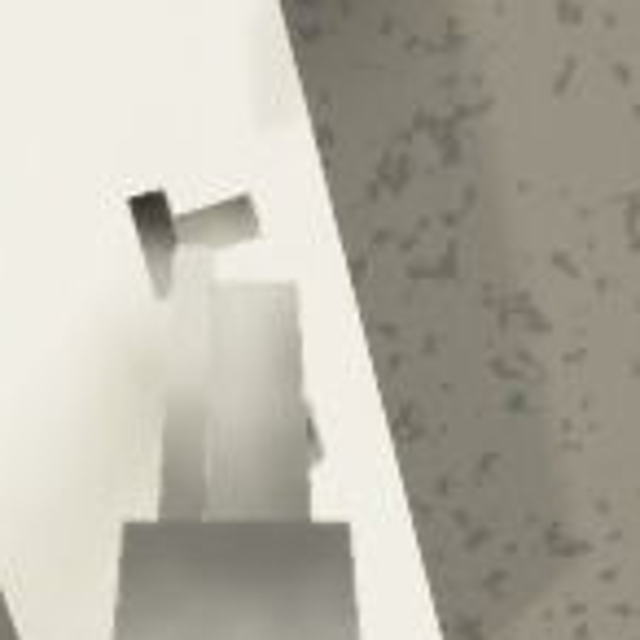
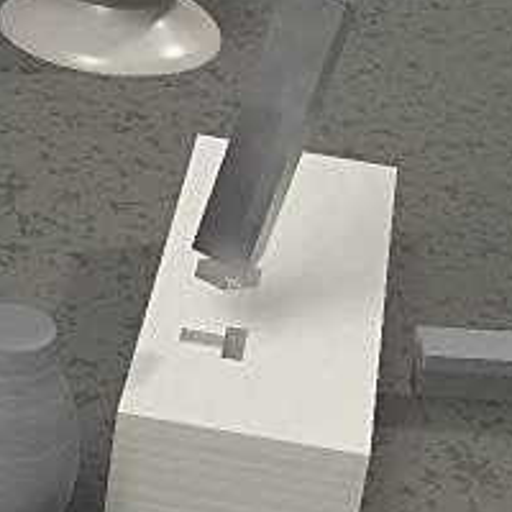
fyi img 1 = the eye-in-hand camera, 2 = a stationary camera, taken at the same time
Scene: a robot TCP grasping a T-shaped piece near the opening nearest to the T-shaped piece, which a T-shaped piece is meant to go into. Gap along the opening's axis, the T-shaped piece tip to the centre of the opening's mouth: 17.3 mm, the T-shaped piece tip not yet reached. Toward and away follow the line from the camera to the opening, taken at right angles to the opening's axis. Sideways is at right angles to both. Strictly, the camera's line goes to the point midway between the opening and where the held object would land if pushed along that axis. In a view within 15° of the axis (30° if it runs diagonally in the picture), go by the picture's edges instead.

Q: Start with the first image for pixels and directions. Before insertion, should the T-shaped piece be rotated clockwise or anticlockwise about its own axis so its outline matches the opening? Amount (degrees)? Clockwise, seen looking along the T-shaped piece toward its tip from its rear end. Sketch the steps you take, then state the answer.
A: Across its tip, its midline runs from [181, 301] to [292, 301]
Matched to the opening, that would run from [182, 314] to [290, 288]
So it's rolled about 15° clockwise
=> Anticlockwise, 15°
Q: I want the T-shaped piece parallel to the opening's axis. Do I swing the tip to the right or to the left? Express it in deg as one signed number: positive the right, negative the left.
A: -9
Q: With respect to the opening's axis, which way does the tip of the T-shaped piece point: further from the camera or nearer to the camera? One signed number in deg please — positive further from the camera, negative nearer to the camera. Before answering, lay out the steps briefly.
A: Tip at [236, 301]
50 mm back along its center line: [236, 544]
If it were straight, that would be at [368, 587]
The difference has a component of 84.4 px nearer to the camera
At about 10.88 px/mm, that's 84.4 / 10.88 = 7.8 mm
Its rear end leans asin(7.8 / 50) = 9° that way, so its tip points further from the camera
=> 9
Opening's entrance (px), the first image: [200, 233]
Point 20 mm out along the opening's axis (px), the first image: [241, 324]
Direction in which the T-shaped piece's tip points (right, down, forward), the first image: [0.00, -0.45, 0.89]
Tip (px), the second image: [223, 257]
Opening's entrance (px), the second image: [213, 338]
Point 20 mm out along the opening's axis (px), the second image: [227, 242]
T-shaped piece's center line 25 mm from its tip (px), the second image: [264, 146]
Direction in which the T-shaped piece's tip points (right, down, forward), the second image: [-0.27, 0.76, 0.59]
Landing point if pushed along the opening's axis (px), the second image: [210, 341]
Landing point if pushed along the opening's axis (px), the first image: [201, 224]
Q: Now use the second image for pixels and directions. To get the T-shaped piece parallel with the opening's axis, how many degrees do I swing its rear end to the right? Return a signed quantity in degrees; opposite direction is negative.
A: -10
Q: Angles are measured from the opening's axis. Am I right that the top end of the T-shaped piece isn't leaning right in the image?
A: No
